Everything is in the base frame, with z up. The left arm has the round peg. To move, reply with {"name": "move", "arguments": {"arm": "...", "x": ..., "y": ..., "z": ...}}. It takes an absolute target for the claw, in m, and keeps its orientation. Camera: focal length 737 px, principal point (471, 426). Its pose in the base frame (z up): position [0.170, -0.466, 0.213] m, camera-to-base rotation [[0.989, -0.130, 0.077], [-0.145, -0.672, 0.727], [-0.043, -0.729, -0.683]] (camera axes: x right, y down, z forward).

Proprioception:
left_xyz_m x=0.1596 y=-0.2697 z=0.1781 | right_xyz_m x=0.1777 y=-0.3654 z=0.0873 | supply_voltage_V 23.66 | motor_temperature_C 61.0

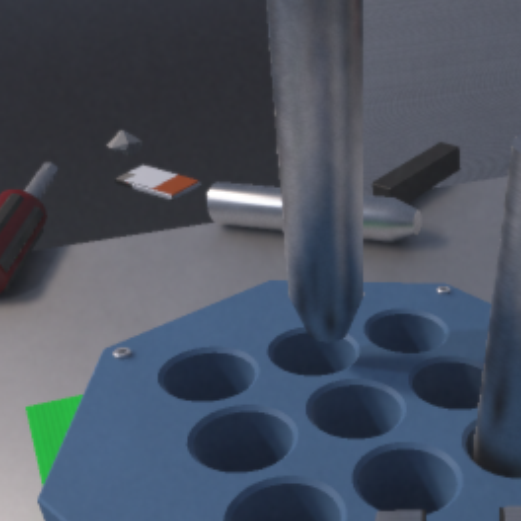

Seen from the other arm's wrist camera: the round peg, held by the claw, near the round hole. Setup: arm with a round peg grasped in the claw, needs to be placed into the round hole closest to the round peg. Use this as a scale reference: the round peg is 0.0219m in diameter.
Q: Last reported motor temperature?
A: 61.0 C
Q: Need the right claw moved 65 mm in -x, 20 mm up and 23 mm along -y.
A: {"name": "move", "arguments": {"arm": "right", "x": 0.1127, "y": -0.3884, "z": 0.1073}}
